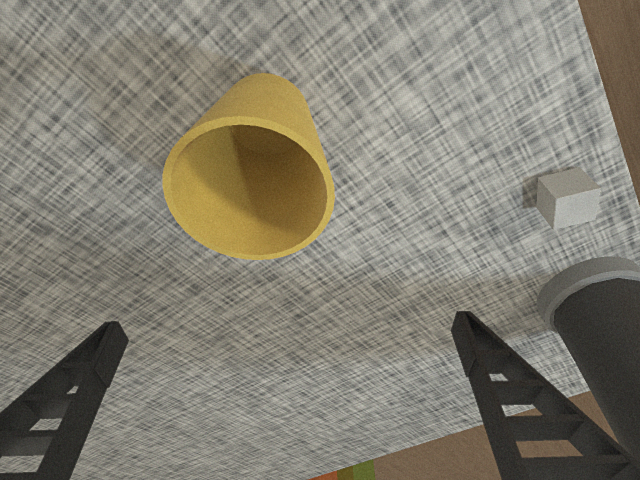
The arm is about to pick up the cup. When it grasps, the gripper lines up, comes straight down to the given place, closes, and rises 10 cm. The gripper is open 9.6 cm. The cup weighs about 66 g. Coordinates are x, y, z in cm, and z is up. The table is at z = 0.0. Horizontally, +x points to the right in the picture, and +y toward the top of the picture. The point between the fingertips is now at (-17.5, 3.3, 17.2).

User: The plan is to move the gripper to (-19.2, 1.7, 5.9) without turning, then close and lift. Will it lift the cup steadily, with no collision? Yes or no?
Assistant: Yes

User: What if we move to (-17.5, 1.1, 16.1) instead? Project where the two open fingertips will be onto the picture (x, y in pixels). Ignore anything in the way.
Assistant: (156, 344) and (430, 336)
